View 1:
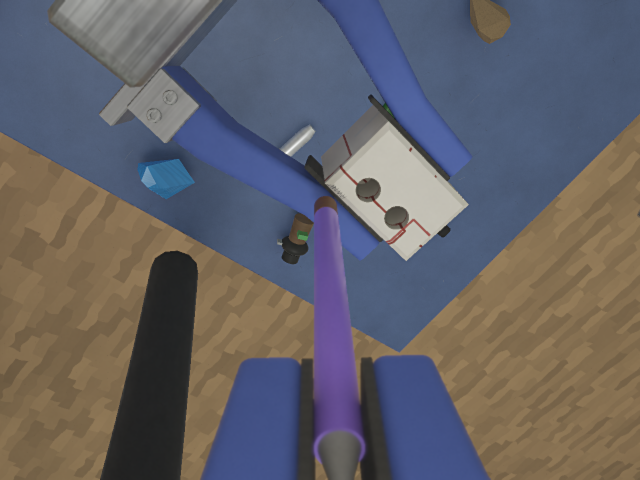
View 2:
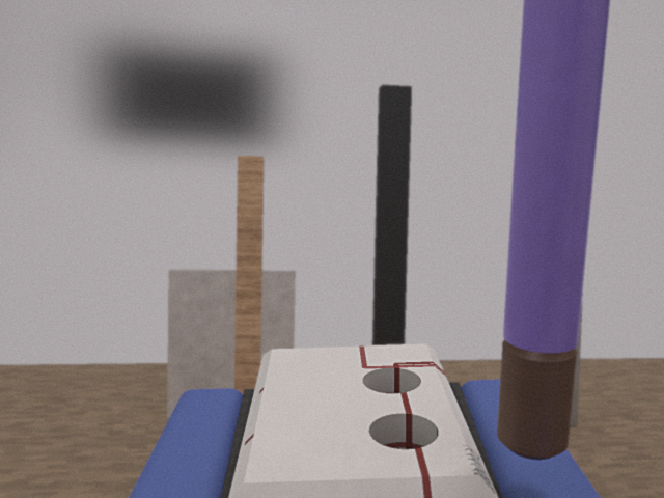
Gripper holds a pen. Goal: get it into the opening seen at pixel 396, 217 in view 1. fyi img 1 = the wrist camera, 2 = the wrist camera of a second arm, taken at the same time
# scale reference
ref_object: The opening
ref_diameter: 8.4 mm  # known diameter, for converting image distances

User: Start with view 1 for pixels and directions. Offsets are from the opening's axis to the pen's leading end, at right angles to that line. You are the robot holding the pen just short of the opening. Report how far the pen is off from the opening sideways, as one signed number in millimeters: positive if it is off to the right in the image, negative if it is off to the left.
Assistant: -21 mm

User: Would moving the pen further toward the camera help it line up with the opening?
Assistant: No
